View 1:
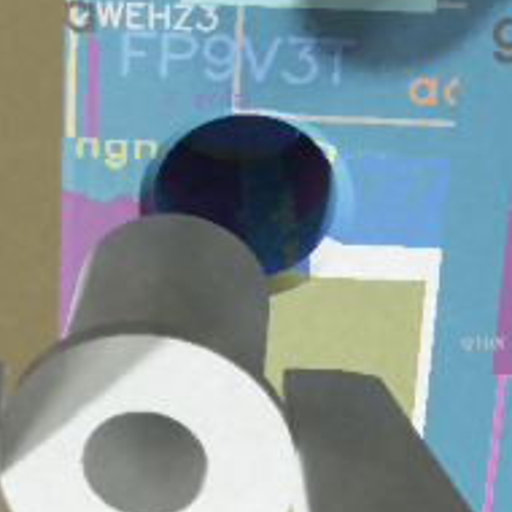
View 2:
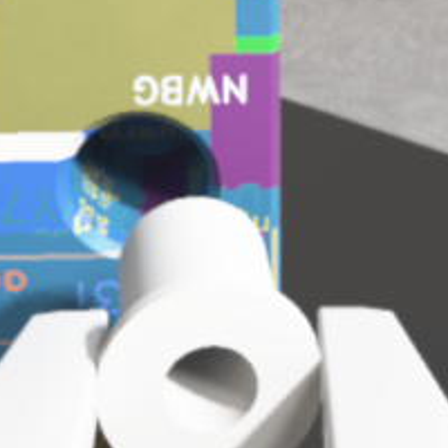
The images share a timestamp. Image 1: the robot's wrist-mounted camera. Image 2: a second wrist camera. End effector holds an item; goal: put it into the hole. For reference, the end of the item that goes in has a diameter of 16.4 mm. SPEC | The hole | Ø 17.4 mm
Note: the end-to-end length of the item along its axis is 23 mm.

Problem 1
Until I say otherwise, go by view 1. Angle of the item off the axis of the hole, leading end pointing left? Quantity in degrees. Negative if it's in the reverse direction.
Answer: -5

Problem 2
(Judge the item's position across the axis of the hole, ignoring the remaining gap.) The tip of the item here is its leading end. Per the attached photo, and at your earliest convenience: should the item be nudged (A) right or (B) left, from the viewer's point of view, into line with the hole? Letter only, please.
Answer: A

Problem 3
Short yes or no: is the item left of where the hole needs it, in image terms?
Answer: Yes

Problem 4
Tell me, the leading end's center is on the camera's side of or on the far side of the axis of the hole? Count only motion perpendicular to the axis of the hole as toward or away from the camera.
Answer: Camera's side
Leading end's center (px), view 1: [173, 299]
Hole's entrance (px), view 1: [246, 204]
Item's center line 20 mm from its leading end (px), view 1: [149, 438]
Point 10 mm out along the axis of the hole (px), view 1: [249, 258]
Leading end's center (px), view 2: [192, 265]
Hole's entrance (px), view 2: [138, 187]
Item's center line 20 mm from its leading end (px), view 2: [207, 369]
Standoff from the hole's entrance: 18.0 mm
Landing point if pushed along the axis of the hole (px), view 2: [194, 188]
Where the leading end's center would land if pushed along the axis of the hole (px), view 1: [173, 198]
